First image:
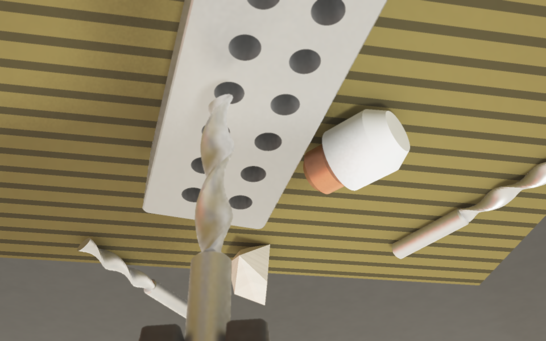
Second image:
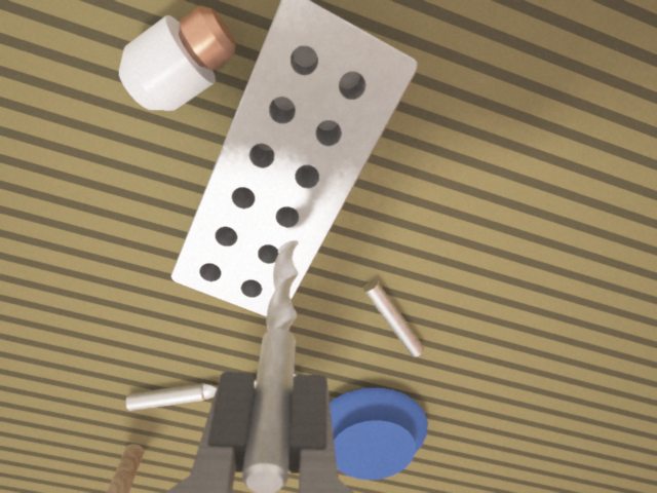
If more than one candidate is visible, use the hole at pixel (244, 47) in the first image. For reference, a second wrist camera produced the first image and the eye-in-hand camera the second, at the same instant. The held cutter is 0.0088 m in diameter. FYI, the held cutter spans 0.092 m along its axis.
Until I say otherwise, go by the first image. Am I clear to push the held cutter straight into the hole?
No. Tilt the held cutter's back end 2 degrees away from the camera, pivoting on its leading end. Move the held cutter 6.4 mm right and 10.7 mm toward the camera. Then push it straight in.

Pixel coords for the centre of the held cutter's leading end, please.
(220, 102)

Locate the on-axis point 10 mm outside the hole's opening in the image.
(244, 72)

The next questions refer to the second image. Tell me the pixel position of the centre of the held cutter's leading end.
(288, 246)

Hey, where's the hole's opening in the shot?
(268, 254)

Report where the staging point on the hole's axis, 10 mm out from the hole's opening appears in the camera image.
(266, 266)

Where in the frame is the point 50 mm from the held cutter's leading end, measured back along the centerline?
(279, 337)

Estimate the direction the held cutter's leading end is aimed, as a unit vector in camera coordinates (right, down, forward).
[-0.02, -0.49, 0.87]

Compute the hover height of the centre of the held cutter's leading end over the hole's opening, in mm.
10.9 mm

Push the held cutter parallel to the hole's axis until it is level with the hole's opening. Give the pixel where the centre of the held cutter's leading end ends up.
(290, 233)

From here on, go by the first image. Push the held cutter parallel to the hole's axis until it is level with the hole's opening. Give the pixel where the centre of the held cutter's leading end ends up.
(221, 76)
